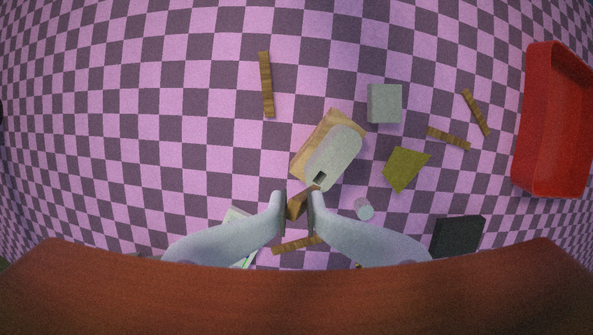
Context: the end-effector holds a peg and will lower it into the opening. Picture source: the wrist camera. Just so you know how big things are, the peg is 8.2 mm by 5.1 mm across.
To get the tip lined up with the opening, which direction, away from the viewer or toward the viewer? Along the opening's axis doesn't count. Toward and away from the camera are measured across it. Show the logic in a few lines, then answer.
Tip at [314, 191], opening at [319, 178]
Gap along the axis ≈ 14.0 mm
Pushed straight in, it lands at [313, 183]
Its miss has a component of 4.1 px away from the viewer
Scale that way ≈ 1.46 px/mm
Offset = 4.1 / 1.46 = 2.8 mm
So: Toward

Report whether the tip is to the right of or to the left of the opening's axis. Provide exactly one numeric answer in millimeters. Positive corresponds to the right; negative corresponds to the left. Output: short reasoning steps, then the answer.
Tip at [314, 191], opening at [319, 178]
Gap along the axis ≈ 14.0 mm
Pushed straight in, it lands at [313, 183]
Its miss has a component of 7.7 px to the left
Scale that way ≈ 1.56 px/mm
Offset = 7.7 / 1.56 = 4.9 mm
So: -4.9

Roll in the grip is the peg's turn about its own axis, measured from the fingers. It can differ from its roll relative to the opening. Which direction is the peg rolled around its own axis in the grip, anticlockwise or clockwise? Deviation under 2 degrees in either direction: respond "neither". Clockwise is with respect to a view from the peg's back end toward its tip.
Clockwise

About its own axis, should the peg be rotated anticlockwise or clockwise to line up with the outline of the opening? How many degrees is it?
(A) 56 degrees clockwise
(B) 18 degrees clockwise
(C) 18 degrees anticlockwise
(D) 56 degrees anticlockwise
B

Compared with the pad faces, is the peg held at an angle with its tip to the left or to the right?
Right

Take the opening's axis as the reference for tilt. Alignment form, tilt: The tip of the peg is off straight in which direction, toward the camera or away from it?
The tip is off straight by 17° away from the camera.

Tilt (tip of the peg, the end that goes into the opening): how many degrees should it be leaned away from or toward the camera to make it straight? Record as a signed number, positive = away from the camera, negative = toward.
-17°

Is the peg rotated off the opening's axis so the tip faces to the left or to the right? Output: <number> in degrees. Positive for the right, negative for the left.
10

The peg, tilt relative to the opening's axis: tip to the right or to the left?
Right

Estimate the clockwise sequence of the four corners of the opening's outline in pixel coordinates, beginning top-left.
[320, 170], [327, 175], [319, 185], [312, 181]

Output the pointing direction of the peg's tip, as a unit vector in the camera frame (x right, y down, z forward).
[0.23, -0.03, 0.97]

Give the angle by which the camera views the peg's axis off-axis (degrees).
12 degrees
